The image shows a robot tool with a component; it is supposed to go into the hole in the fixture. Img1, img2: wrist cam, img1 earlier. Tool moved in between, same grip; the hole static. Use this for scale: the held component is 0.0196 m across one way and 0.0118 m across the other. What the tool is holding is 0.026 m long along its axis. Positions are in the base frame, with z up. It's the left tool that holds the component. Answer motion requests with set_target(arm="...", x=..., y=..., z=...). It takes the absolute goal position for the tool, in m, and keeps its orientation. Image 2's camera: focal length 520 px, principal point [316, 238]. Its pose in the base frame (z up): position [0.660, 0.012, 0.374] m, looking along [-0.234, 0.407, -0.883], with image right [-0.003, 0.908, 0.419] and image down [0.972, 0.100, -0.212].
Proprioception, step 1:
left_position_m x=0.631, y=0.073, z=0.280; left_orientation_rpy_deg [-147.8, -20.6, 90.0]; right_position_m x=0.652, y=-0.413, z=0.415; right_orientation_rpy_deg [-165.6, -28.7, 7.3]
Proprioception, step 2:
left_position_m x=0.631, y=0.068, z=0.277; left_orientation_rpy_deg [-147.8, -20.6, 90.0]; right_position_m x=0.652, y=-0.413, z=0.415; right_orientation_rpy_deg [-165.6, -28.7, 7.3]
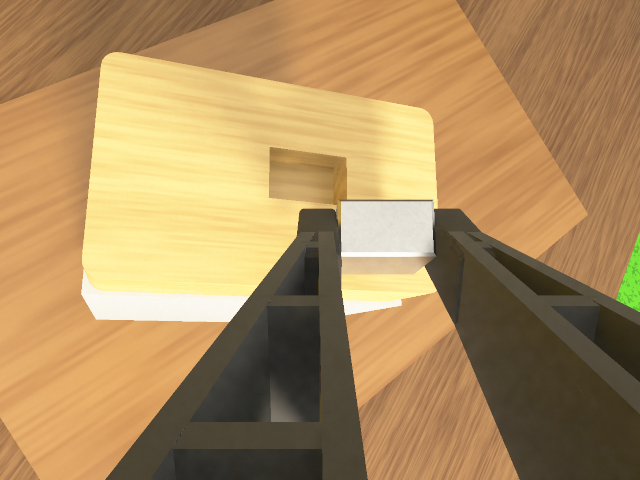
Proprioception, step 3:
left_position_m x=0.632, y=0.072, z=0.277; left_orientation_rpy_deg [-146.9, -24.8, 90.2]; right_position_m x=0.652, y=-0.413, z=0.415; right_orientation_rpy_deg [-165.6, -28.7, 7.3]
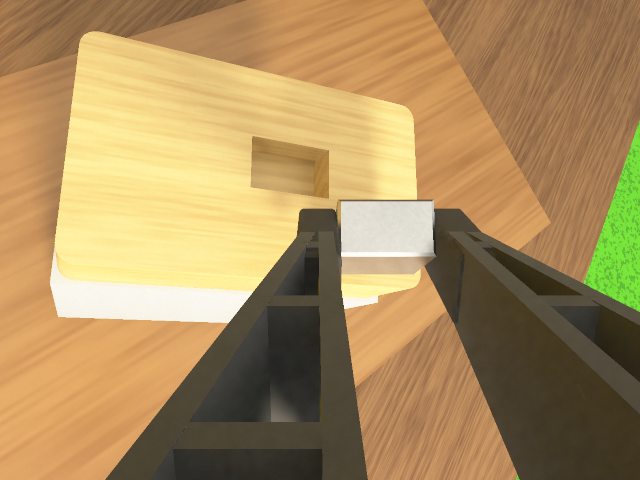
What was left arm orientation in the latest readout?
[-146.9, -24.8, 90.2]
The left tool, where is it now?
x=0.632, y=0.072, z=0.277
